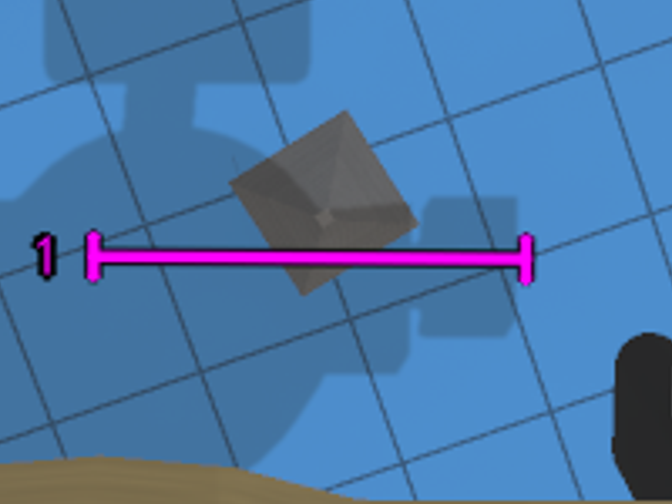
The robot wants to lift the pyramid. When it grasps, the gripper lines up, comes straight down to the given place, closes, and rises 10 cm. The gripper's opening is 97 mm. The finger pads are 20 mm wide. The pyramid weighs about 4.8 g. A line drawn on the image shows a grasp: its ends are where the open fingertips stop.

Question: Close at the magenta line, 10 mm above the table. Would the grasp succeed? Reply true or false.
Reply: false
